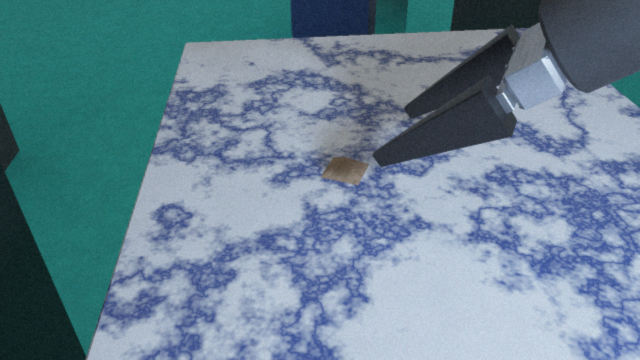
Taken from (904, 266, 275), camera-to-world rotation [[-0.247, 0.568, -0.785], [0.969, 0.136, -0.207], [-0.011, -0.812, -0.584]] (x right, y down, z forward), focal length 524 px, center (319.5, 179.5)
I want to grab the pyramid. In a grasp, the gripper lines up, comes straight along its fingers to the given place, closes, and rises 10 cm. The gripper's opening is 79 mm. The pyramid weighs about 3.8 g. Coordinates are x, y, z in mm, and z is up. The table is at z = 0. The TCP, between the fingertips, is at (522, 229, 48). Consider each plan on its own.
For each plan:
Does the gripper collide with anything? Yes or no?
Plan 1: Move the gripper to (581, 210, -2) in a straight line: Yes
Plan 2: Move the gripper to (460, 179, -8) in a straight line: Yes
